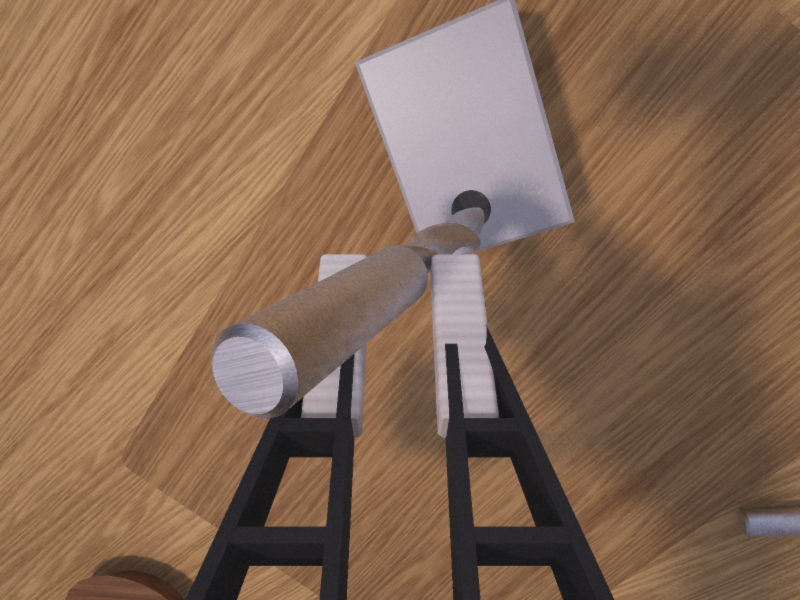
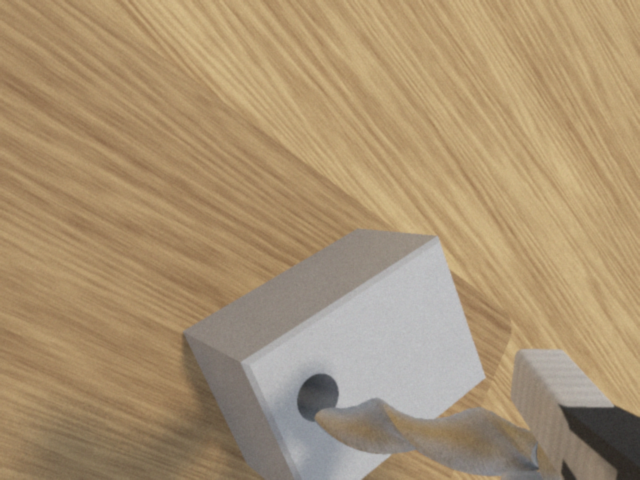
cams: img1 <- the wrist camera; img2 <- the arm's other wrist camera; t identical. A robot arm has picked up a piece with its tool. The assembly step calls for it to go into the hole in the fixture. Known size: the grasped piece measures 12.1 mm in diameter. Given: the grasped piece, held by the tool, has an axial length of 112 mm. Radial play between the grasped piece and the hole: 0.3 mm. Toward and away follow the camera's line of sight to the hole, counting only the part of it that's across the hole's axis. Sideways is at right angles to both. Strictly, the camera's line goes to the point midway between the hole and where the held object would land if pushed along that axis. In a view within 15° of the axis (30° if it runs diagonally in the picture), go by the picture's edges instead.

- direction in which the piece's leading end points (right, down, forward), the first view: [0.35, -0.28, 0.89]
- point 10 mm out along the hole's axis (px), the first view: (469, 216)
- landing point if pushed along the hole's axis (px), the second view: (310, 405)
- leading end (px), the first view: (473, 226)
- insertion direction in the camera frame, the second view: [-0.53, -0.07, 0.85]
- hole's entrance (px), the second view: (318, 397)
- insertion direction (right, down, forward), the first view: [0.17, -0.36, 0.92]
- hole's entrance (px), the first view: (471, 209)
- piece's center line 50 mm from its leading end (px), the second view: (499, 443)
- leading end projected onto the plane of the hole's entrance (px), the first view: (474, 217)
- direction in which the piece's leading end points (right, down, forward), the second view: [-0.57, 0.14, 0.81]
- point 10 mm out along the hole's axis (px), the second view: (339, 408)

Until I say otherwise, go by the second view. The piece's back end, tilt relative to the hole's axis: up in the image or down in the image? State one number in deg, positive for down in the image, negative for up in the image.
-11
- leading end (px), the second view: (335, 419)

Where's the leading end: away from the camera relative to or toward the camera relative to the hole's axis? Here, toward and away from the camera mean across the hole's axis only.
toward
